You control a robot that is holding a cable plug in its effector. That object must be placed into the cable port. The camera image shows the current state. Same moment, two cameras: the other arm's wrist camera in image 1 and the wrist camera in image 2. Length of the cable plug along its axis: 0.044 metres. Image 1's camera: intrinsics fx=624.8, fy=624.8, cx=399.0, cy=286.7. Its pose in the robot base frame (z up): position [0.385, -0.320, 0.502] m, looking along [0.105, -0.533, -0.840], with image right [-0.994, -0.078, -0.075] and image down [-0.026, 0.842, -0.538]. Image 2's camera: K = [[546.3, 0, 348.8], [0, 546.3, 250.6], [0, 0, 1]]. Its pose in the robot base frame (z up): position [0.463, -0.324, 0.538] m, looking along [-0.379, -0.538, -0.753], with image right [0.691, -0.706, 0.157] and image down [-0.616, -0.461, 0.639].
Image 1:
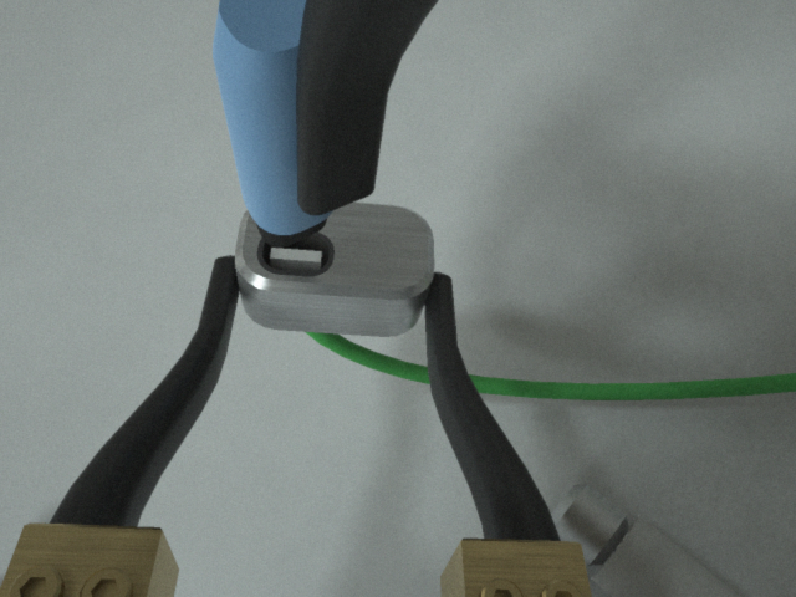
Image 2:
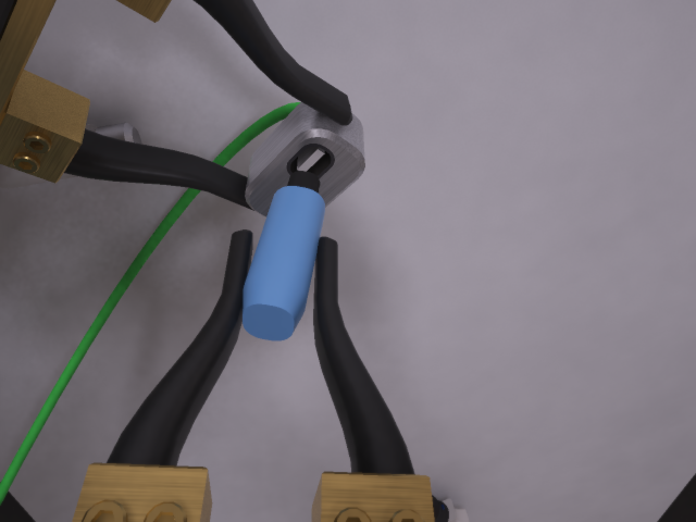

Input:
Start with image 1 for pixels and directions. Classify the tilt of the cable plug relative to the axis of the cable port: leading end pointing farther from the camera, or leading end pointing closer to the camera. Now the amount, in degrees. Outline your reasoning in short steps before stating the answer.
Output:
Leading end at (292, 220)
30 mm back along its center line: (282, 99)
If it were straight, that would be at (288, 72)
The difference has a component of 25.5 px closer to the camera
At about 5.65 px/mm, that's 25.5 / 5.65 = 4.5 mm
Its back end leans asin(4.5 / 30) = 9° that way, so its leading end points farther from the camera
=> Farther, 9°
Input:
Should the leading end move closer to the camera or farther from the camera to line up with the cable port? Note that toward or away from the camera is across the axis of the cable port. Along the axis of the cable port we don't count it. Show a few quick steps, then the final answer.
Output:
Image 1: leading end at (292, 220), cable port at (296, 252)
Image 2: leading end at (303, 189), cable port at (310, 163)
Let g be the gap along the axis, d the offset away from image 1's camera, and s the offset to the right in image 1
s ≈ -0.5 mm
In image 1 it looks 5.1 mm out along the axis: 0.57 g + 0.82 d = 5.1
In image 2 it looks -1.3 mm across the axis (right is positive): 0.87 d - 0.49 s = -1.3
Solving: g = 11.5 mm, d = -1.8 mm
=> Farther
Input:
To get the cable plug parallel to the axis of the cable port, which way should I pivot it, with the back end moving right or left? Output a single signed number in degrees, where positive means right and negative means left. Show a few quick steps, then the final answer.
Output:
Leading end at (292, 220)
30 mm back along its center line: (282, 99)
If it were straight, that would be at (288, 72)
The difference has a component of 5.8 px left
At about 8.35 px/mm, that's 5.8 / 8.35 = 0.7 mm
Its back end leans asin(0.7 / 30) = 1° that way, so its leading end points right
=> 1
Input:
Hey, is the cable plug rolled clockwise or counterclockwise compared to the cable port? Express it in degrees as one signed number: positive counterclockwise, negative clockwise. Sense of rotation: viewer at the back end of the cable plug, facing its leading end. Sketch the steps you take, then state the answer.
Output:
Across its leading end, its midline runs from (260, 235) to (323, 206)
Matched to the cable port, that would run from (257, 217) to (327, 223)
So it's rolled about 33° counterclockwise
=> 33
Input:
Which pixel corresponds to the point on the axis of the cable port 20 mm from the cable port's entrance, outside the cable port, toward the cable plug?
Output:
(294, 178)
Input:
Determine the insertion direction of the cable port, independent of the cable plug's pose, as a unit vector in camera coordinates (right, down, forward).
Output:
[-0.13, 0.52, 0.84]
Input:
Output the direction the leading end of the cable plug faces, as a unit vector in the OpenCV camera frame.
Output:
[-0.12, 0.39, 0.91]
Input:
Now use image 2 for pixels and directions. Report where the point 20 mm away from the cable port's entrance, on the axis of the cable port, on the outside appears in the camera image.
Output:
(307, 216)
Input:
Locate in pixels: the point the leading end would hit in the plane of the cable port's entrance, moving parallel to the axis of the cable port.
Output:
(305, 159)
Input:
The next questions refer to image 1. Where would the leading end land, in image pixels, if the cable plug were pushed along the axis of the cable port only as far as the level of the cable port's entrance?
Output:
(293, 260)
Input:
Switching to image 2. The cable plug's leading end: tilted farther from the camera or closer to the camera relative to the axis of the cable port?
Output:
Farther
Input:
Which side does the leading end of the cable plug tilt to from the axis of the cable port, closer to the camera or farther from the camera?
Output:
Farther
